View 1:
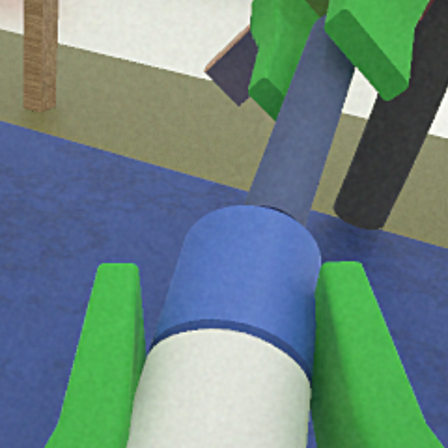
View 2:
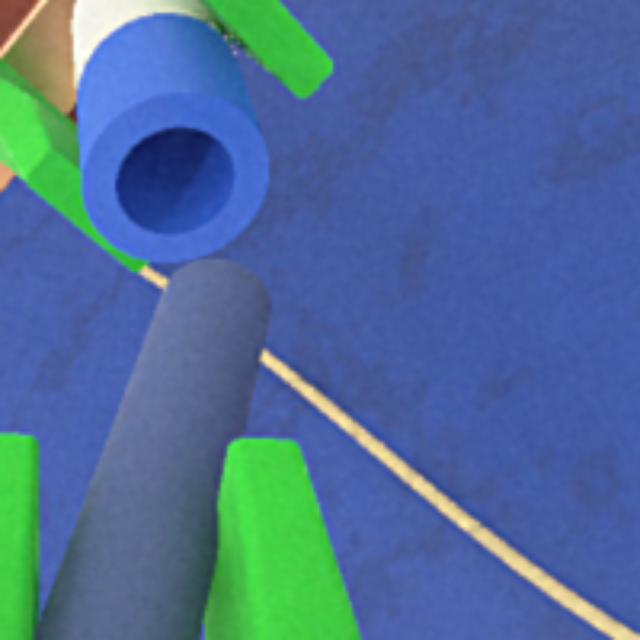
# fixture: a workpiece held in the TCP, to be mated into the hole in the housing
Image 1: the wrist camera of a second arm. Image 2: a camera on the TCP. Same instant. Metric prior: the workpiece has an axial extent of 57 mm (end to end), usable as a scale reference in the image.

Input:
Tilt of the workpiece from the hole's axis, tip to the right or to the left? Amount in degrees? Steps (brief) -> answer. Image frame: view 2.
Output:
Tip at [215, 307]
30 mm back along its center line: [165, 474]
If it were straight, that would be at [254, 498]
The difference has a component of 82.1 px to the left
At about 10.87 px/mm, that's 82.1 / 10.87 = 7.6 mm
Its tail end leans asin(7.6 / 30) = 15° that way, so its tip points to the right
=> 15 deg right

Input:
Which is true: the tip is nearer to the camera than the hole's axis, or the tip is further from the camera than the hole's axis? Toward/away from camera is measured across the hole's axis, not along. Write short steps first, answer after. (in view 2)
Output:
View 2: tip at [215, 307], hole at [174, 183]
View 1: tip at [270, 227], hole at [250, 261]
Let g be the gap along the axis, d the offset away from view 2's camera, and s the offset to the right in view 2
s ≈ 1.8 mm
In view 2 it looks 14.5 mm out along the axis: 0.5 g + 0.87 d - 0.01 s = 14.5
In view 1 it looks 7.1 mm out along the axis: 0.68 g - 0.59 d - 0.43 s = 7.1
Solving: g = 17.4 mm, d = 6.7 mm
=> Further

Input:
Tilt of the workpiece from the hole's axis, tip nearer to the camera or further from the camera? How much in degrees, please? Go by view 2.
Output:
8 deg further

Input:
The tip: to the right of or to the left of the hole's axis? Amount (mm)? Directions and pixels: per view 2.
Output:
1.8 mm right
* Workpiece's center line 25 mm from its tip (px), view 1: [302, 134]
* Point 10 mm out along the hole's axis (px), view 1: [257, 222]
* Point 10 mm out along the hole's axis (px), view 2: [183, 227]
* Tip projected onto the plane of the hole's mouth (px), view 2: [198, 226]
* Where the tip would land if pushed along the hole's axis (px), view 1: [258, 290]

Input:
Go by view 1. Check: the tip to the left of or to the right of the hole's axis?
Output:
Right

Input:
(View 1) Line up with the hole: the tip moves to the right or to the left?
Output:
Left
